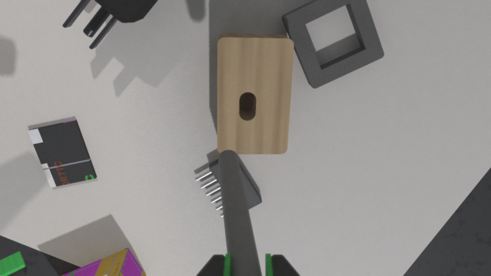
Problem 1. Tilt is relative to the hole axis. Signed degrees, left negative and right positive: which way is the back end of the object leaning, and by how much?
+2°
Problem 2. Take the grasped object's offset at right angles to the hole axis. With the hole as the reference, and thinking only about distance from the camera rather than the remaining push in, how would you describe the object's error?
Further from the camera than the target
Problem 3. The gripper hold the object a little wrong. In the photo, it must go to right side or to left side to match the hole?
Right side
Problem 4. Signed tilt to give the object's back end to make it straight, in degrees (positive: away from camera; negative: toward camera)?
-6°
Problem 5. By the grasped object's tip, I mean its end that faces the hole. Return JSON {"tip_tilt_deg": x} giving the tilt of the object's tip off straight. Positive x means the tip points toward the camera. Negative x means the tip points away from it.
{"tip_tilt_deg": 6}
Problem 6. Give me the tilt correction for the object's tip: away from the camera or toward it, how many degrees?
Away from the camera, 6°
